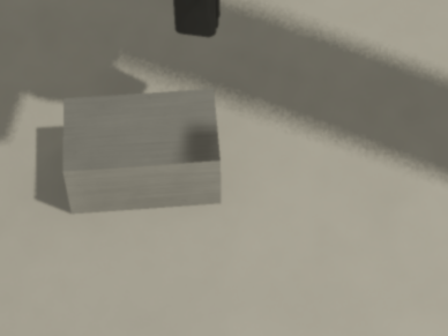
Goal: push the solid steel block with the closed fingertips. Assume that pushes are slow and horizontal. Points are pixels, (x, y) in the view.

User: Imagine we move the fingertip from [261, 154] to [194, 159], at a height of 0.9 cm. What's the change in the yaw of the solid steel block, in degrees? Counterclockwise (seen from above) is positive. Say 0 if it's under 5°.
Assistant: 0
